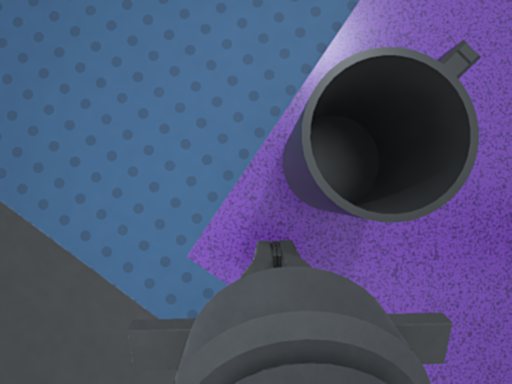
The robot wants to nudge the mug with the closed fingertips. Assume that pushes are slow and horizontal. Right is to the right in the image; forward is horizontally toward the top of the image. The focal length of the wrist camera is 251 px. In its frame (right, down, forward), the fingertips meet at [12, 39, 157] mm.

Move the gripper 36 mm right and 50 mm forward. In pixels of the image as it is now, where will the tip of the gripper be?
[332, 174]

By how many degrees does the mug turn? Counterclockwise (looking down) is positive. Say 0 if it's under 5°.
0
